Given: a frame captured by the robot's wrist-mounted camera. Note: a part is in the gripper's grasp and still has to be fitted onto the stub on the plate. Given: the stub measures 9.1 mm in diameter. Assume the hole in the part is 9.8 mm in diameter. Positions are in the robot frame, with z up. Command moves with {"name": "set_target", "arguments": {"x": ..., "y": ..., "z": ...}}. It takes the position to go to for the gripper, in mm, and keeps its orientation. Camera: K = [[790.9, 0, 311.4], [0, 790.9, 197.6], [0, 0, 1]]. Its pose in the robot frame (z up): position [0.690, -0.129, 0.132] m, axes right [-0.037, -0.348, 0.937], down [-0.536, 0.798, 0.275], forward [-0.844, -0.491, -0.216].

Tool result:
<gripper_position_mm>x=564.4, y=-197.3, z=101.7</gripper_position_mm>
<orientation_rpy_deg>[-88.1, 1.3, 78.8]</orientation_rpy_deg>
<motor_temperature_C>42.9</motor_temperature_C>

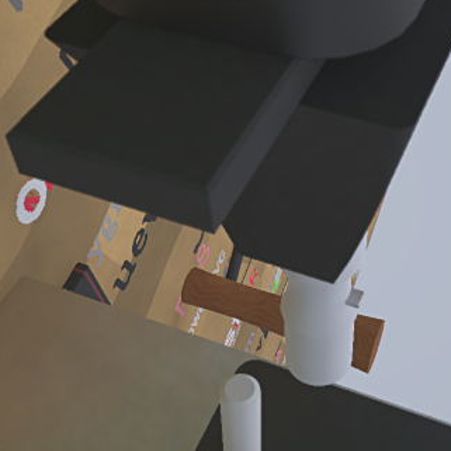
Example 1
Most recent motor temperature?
42.9 C
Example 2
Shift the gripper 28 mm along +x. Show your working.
Now at x=564.4, y=-197.3, z=101.7
Move by x=28.0, y=0.0, z=0.0
x: 564.4 + 28.0 = 592.4
y: -197.3 + 0.0 = -197.3
z: 101.7 + 0.0 = 101.7
Answer: {"name": "set_target", "arguments": {"x": 592.4, "y": -197.3, "z": 101.7}}
